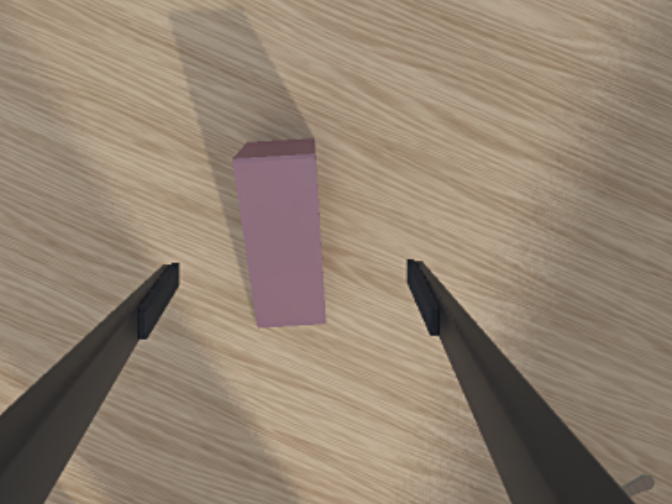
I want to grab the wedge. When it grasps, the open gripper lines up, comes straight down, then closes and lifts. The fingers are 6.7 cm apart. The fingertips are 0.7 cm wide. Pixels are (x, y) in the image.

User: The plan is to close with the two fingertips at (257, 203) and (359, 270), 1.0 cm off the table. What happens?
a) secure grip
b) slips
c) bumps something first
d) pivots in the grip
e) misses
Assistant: c
